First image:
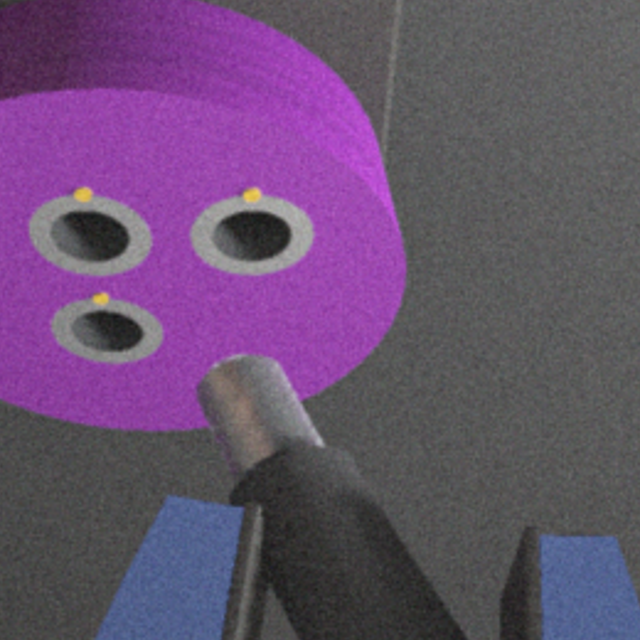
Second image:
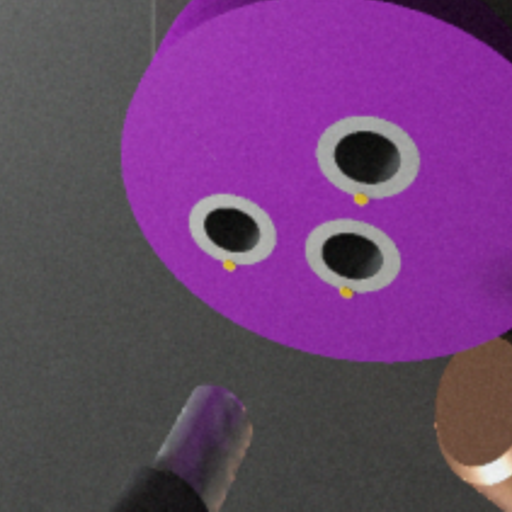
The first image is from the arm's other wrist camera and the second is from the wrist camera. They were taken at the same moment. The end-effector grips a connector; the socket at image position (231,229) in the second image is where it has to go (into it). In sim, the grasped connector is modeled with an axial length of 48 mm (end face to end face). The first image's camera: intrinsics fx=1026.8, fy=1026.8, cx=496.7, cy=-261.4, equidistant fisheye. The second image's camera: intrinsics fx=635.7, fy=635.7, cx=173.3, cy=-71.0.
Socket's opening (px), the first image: [252, 236]
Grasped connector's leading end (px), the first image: [233, 373]
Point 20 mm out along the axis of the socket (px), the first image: [268, 369]
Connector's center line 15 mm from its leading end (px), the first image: [295, 491]
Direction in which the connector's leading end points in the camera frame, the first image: [-0.52, -0.35, 0.78]
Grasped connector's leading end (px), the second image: [226, 405]
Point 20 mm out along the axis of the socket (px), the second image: [207, 338]
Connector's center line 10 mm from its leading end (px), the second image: [189, 478]
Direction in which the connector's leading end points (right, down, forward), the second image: [0.52, -0.29, 0.80]
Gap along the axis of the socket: 24.3 mm
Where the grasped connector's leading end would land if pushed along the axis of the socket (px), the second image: [252, 261]
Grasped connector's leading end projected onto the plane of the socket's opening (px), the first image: [219, 204]
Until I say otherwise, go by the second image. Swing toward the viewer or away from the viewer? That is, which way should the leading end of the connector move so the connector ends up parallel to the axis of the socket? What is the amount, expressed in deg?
2° away
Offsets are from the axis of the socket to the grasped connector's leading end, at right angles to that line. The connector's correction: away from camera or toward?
Toward the camera.
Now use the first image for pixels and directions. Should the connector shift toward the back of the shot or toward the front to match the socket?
Toward the back
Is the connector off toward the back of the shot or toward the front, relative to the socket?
Toward the front
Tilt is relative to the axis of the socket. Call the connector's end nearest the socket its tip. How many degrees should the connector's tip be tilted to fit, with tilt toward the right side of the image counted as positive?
17°
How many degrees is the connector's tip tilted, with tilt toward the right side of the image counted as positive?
-17°
